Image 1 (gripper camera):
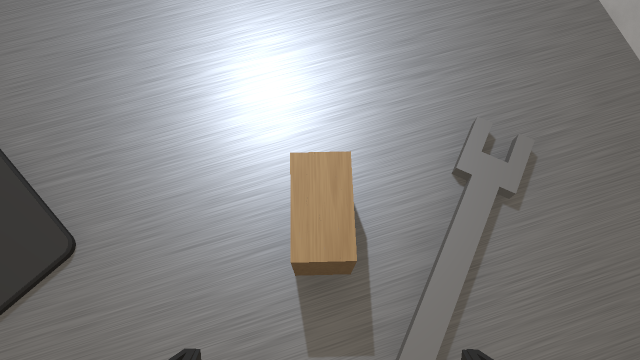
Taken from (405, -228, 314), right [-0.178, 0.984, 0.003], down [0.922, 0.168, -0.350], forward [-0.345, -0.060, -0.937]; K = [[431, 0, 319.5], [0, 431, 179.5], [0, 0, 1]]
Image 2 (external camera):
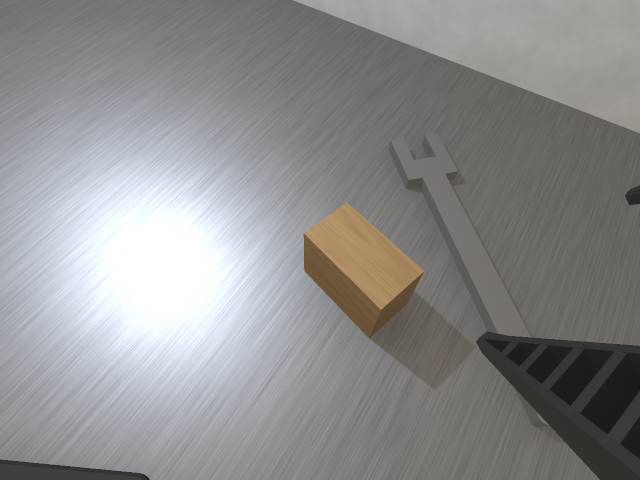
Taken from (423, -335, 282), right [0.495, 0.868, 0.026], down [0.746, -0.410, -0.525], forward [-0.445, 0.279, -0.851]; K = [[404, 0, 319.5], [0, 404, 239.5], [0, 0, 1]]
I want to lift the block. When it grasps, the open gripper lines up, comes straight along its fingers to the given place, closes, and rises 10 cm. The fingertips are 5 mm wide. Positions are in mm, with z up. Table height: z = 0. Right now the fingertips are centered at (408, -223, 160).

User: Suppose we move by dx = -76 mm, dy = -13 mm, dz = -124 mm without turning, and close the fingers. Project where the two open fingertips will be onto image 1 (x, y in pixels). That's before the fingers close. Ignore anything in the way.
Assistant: (260, 223) and (390, 223)

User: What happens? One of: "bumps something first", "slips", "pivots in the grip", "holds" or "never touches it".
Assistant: holds

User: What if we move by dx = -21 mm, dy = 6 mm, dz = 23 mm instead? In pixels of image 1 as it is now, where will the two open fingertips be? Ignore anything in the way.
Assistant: (219, 286) and (508, 287)

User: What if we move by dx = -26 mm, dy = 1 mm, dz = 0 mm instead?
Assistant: (224, 275) and (469, 276)
